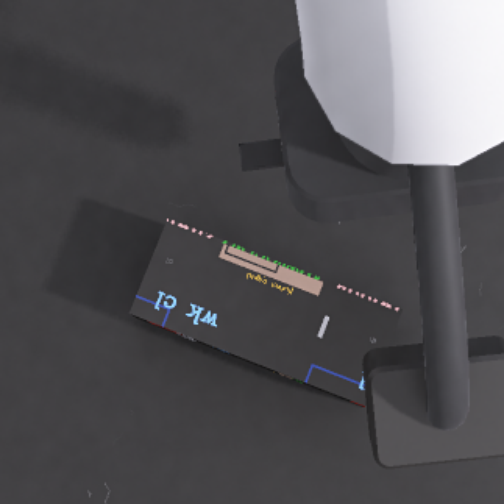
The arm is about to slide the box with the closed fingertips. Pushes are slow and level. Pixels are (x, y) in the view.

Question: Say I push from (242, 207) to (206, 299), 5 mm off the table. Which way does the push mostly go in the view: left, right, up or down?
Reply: down

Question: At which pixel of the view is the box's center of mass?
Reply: (266, 314)

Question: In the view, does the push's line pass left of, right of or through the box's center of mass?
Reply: Left of it

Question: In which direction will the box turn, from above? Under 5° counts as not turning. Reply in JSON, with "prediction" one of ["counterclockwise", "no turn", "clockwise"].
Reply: {"prediction": "counterclockwise"}
